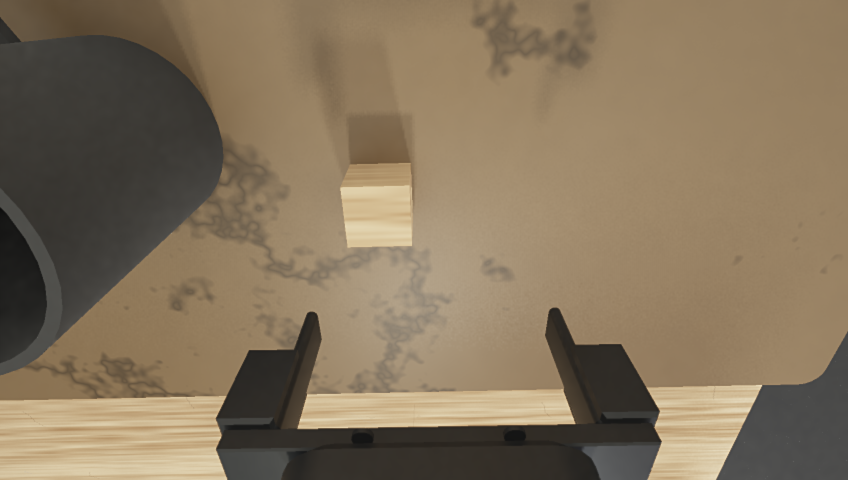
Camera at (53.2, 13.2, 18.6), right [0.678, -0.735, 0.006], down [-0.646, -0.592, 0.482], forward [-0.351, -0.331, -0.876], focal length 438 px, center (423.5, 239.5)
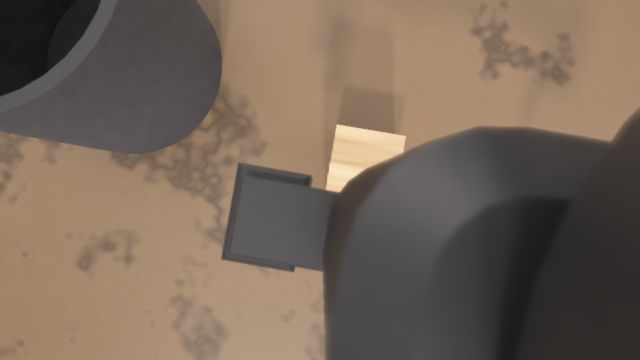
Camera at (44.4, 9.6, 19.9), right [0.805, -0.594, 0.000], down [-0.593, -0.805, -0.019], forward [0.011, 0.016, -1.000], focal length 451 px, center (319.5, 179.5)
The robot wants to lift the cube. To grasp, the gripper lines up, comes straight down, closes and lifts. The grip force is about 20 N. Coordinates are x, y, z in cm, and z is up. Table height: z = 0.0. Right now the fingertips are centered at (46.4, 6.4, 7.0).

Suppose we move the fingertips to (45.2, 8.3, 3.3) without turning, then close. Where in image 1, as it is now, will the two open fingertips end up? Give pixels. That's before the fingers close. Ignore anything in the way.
(283, 259) and (470, 256)

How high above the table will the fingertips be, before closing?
3.3 cm

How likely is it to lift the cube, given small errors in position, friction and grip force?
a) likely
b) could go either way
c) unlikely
c

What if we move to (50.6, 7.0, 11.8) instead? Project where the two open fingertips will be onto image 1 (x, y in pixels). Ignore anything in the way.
(373, 344) and (745, 337)

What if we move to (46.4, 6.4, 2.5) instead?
(341, 256) and (519, 253)

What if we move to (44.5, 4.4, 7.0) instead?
(335, 384) and (541, 381)

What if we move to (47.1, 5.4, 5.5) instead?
(361, 300) and (567, 297)

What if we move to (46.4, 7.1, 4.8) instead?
(317, 278) and (520, 275)

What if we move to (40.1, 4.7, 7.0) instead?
(261, 440) and (451, 437)

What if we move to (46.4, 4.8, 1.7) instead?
(372, 268) and (539, 265)

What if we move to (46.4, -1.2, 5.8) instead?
(474, 402) and (655, 399)
